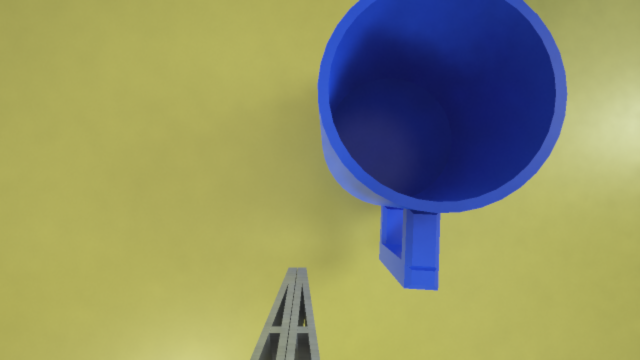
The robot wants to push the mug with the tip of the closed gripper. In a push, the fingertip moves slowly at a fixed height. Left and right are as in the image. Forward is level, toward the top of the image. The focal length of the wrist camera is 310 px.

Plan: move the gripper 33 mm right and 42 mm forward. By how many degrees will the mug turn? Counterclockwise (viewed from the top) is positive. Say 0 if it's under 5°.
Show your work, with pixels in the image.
The push goes from (298, 284) to (397, 161).
In the image, it goes mostly up.
The center of mass is at (402, 137). Projected to the push's height, it's at (432, 113).
The push's line passes through the center of mass.
Pushing up, through the center of mass, slides it with almost no turn.
Answer: 0

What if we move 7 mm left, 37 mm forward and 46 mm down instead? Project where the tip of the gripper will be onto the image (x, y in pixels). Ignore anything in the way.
(293, 182)

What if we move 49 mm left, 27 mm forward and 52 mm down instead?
(211, 201)

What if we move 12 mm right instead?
(333, 284)

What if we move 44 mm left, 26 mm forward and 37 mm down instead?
(212, 203)

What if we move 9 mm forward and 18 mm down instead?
(302, 248)

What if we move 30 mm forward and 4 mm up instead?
(297, 194)
